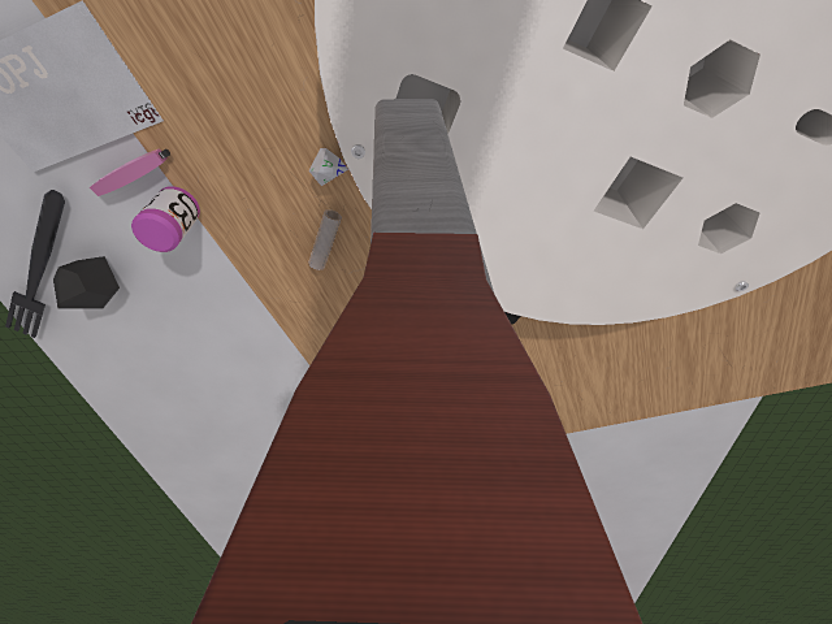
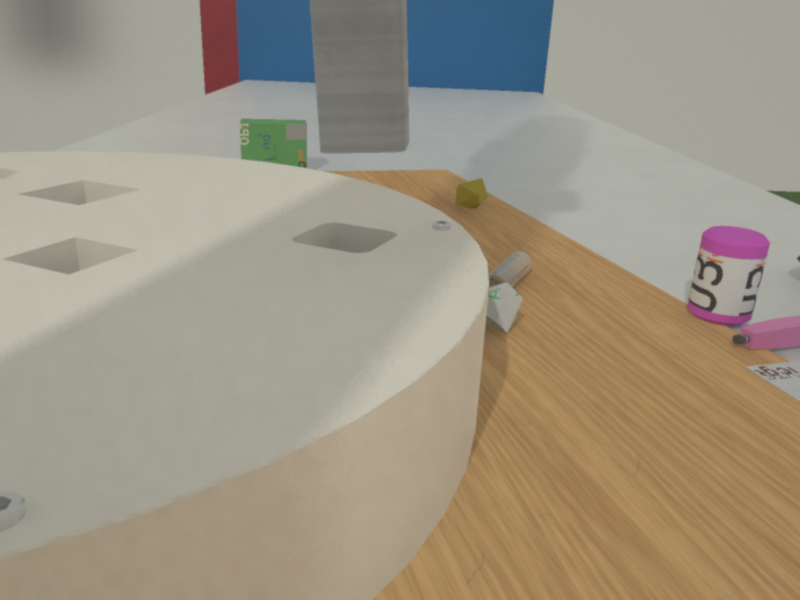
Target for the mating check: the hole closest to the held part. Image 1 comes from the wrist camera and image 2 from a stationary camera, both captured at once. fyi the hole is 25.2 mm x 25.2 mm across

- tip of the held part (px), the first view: (407, 132)
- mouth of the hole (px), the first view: (423, 113)
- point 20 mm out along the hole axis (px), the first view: (423, 131)
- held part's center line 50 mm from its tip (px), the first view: (415, 196)
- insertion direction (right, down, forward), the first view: [0.01, -0.65, 0.76]
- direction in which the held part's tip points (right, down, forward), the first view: [-0.06, -0.65, 0.75]
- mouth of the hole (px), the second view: (345, 236)
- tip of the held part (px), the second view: (366, 146)
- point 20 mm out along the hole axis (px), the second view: (346, 168)
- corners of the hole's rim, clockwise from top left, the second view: (285, 240), (329, 221), (401, 232), (364, 254)
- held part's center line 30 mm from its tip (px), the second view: (361, 30)
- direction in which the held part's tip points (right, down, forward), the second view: [0.03, 0.93, 0.36]
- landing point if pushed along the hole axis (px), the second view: (364, 239)
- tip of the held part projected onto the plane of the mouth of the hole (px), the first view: (409, 108)

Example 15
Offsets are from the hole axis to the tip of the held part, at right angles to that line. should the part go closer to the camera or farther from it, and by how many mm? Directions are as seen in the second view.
farther from the camera, 2.8 mm

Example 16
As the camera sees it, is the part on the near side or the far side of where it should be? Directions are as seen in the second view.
the near side

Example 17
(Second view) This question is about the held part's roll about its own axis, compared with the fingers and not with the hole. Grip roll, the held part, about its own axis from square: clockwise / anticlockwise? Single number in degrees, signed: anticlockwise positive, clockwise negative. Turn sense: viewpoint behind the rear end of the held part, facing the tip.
0

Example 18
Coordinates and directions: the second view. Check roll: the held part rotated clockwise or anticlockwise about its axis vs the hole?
anticlockwise

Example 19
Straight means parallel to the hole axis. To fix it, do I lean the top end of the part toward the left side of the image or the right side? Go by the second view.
Right side

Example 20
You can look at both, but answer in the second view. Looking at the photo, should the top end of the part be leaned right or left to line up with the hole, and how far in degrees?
Right, 4°

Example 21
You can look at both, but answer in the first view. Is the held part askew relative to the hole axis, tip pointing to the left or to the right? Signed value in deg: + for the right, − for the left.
-4

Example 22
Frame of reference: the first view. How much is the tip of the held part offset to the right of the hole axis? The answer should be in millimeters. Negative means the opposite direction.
-5.9
